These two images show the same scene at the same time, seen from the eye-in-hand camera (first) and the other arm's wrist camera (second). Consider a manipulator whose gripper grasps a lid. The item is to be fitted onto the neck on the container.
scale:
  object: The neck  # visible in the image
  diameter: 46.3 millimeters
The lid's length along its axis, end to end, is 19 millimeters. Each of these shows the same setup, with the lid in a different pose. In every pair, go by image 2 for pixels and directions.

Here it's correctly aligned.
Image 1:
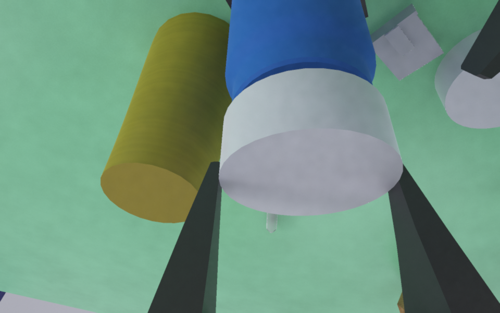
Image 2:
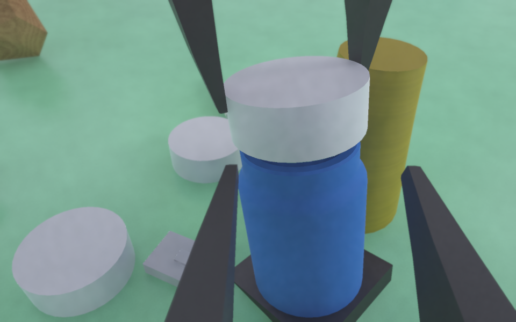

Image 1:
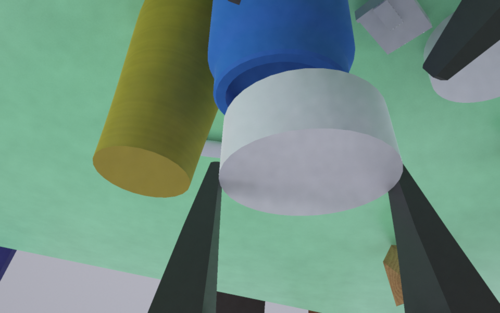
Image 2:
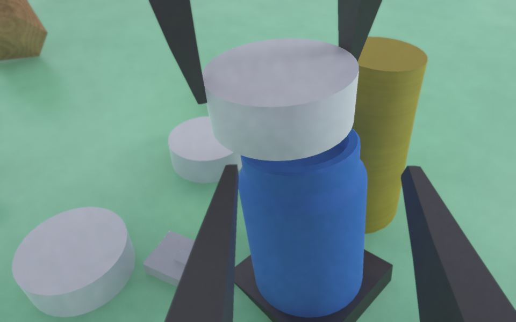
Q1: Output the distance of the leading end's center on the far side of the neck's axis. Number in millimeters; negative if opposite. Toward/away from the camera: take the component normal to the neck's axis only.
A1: -4

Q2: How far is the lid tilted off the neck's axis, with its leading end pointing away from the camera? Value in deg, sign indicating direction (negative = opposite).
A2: 7.0

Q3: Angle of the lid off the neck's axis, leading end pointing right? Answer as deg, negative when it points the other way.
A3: -2.4

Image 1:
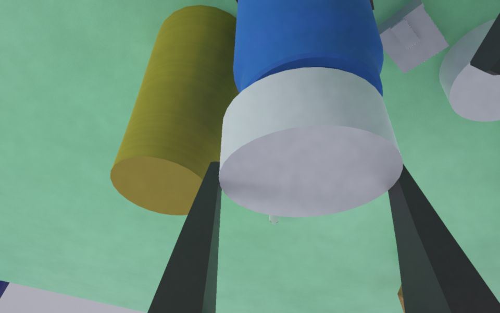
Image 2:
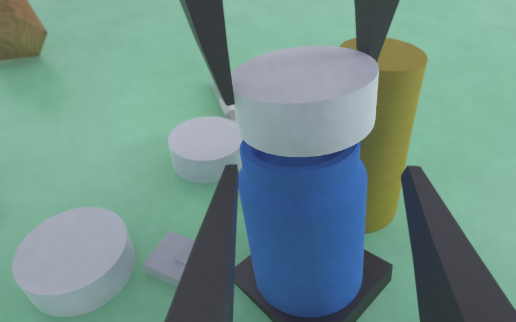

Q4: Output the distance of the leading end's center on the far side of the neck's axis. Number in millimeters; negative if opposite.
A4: 1

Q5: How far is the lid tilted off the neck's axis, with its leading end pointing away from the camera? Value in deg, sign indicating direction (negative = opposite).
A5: 3.2

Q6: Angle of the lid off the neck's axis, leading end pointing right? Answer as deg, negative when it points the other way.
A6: -0.1

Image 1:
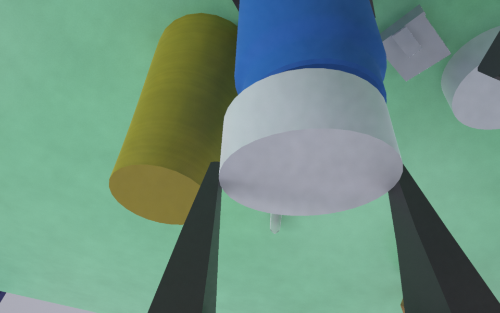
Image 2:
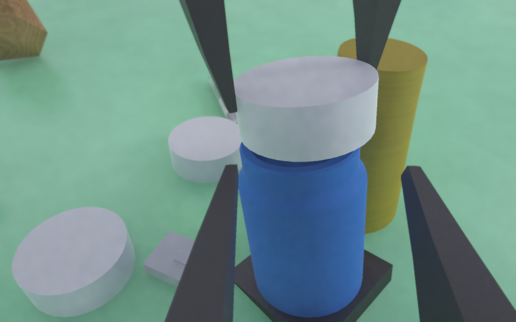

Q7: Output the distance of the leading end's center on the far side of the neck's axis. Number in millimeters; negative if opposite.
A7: 1

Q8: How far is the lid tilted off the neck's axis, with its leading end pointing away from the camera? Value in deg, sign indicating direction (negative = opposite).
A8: 0.0

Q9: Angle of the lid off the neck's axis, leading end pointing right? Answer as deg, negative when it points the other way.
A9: 0.0

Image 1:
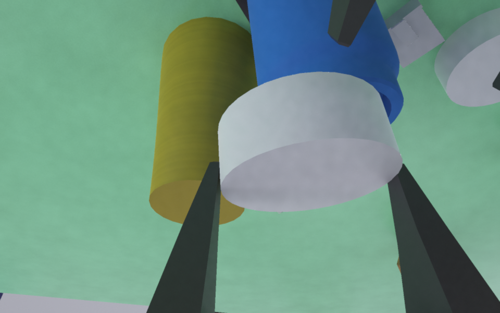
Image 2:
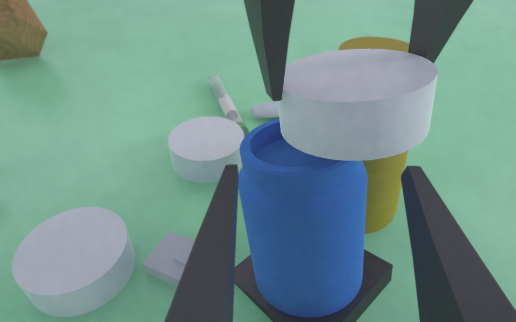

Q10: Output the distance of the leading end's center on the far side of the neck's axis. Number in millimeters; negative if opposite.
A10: -3

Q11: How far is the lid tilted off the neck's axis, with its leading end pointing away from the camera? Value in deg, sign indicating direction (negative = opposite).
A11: 0.0

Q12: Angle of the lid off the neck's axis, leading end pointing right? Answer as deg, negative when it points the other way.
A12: 0.0

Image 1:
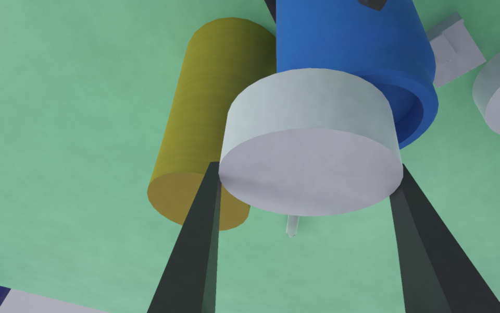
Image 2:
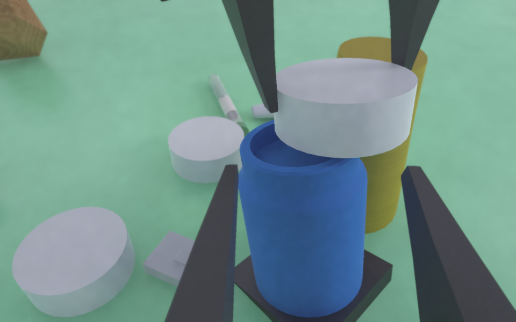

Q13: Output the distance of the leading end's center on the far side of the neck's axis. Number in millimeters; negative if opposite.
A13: 6

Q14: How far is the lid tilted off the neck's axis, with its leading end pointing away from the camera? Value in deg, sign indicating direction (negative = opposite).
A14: -1.3

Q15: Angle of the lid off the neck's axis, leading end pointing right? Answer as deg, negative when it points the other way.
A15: -2.6
